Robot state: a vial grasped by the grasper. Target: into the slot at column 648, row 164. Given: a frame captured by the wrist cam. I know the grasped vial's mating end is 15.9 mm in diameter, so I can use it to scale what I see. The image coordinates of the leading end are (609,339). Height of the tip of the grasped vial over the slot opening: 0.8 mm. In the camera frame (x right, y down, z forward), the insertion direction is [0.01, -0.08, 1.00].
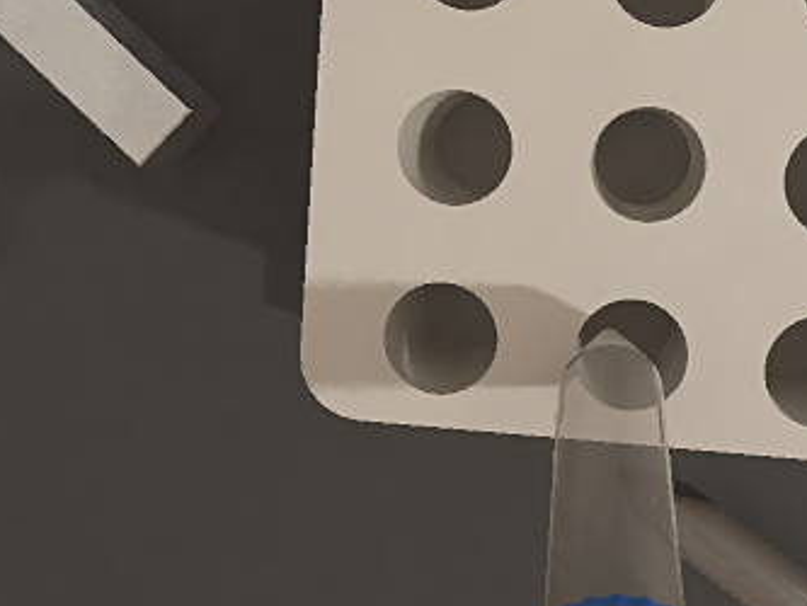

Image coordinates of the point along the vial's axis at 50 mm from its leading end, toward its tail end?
(613,559)
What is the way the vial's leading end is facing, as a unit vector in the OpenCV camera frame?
[-0.01, -0.41, 0.91]
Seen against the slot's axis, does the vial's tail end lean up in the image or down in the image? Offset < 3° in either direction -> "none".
Down
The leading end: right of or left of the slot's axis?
Left
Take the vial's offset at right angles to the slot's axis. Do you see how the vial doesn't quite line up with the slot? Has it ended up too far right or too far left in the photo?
It's ended up too far left.
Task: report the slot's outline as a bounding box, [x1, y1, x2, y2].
[590, 106, 706, 222]
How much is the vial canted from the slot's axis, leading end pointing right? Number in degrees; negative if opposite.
-1
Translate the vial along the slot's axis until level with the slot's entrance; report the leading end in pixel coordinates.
(609,338)
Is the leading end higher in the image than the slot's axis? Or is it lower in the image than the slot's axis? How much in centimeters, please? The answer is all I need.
Lower, 2.9 cm
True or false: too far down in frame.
True
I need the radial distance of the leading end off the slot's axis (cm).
3.0 cm
